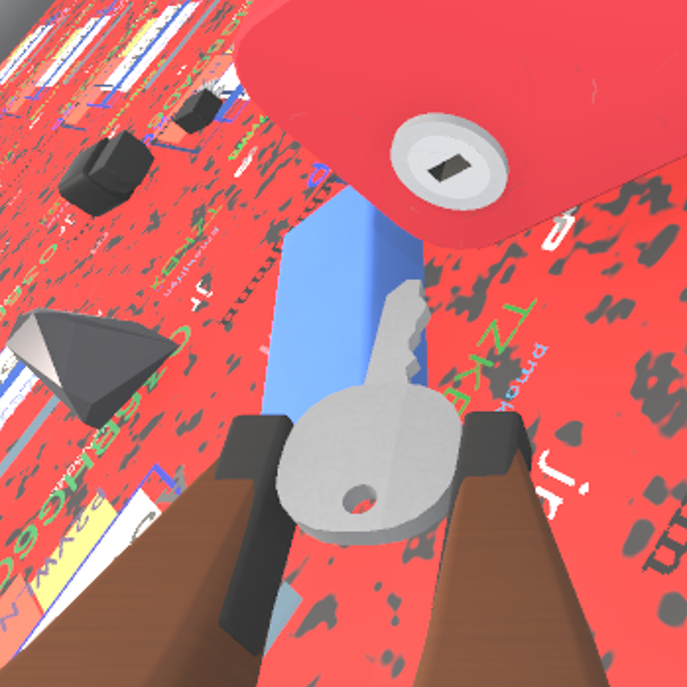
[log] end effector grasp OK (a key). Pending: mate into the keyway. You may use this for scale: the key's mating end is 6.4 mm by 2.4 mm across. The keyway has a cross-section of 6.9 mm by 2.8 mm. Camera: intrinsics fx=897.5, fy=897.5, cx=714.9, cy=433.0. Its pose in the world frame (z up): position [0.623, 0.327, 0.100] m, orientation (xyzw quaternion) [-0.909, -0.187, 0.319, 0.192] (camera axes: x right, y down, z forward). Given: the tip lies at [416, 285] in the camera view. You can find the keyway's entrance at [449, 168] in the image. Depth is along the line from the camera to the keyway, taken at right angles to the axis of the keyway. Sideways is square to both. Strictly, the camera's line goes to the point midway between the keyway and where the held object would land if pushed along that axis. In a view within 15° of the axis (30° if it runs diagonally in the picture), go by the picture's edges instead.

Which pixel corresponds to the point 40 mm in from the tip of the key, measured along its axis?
[357, 537]
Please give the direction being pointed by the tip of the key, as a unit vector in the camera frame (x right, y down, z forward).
[-0.02, -0.82, 0.57]
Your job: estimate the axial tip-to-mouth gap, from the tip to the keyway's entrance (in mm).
23.7 mm
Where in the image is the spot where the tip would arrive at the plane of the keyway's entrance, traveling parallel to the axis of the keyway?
[446, 170]
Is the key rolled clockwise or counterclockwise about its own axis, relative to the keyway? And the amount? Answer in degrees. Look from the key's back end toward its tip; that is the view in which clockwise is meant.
clockwise, 30.6°
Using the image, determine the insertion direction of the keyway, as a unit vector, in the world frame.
[-0.52, 0.86, 0.00]
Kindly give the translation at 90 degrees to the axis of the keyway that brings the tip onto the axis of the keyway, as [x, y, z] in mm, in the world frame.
[0.6, 0.4, 0.0]
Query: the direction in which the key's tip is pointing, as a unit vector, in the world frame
[-0.56, 0.83, -0.01]
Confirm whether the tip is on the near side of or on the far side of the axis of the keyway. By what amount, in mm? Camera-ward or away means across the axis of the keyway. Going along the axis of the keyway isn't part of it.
far side, 0.6 mm
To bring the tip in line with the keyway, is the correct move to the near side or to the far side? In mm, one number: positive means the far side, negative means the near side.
-0.6
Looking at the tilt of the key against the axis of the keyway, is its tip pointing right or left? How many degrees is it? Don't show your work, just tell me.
left, 1.0°
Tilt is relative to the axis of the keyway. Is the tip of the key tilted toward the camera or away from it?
away
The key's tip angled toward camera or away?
away
